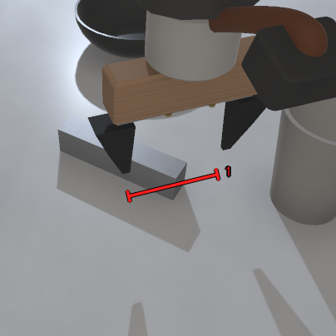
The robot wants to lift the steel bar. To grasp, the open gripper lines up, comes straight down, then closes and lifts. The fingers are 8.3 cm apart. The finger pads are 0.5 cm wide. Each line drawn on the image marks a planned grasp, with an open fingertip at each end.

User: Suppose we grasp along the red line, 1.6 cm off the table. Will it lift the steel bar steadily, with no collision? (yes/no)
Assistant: no
